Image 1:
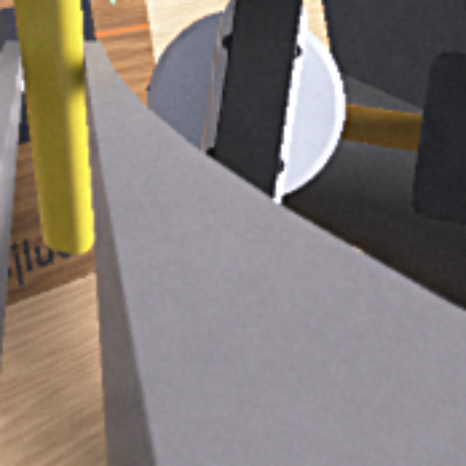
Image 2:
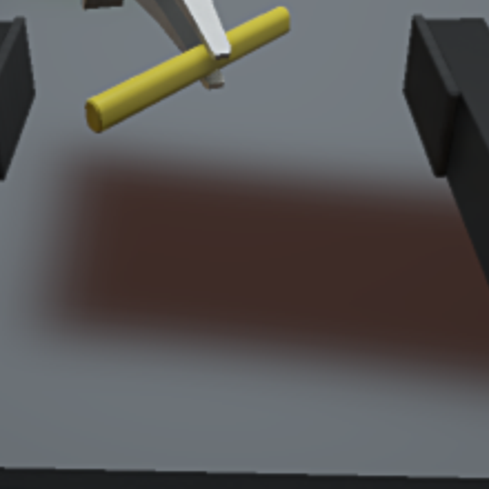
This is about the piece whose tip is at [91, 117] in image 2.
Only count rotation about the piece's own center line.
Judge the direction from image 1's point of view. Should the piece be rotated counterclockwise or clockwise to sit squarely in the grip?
counterclockwise
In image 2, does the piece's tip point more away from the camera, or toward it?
toward
